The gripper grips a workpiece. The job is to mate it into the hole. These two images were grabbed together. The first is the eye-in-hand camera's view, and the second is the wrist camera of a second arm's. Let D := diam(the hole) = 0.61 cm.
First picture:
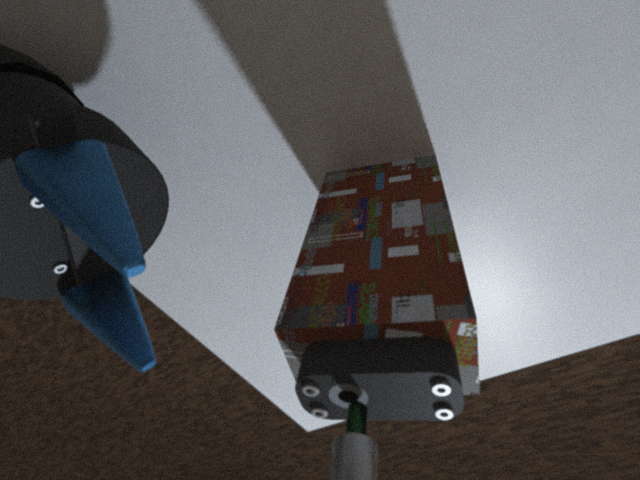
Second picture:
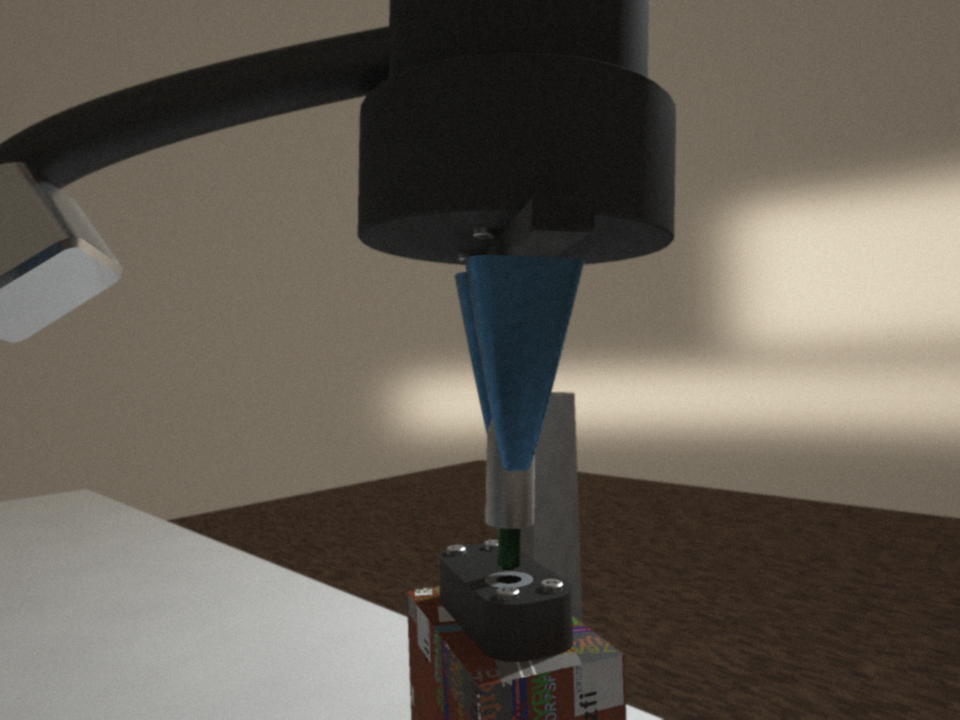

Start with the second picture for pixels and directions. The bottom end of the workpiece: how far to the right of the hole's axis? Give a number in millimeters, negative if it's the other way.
0

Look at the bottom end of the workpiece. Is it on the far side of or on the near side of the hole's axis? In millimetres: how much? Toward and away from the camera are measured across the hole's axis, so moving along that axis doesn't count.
Far side, 3 mm

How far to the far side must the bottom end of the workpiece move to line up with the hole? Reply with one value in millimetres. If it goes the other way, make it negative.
-3

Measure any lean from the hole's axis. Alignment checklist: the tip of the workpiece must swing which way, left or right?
right

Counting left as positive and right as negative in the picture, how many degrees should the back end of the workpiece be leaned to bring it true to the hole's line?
3°
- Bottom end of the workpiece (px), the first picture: (358, 404)
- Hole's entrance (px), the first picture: (348, 396)
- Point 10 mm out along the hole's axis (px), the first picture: (344, 429)
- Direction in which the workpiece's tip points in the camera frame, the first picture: [0.15, -0.59, 0.79]
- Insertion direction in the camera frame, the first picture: [0.16, -0.55, 0.82]
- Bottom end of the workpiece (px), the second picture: (508, 567)
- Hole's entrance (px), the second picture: (508, 579)
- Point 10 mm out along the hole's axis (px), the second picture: (507, 537)
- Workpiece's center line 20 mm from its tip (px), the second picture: (510, 485)
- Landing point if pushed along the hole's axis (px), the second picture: (509, 575)
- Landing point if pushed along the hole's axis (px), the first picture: (358, 399)
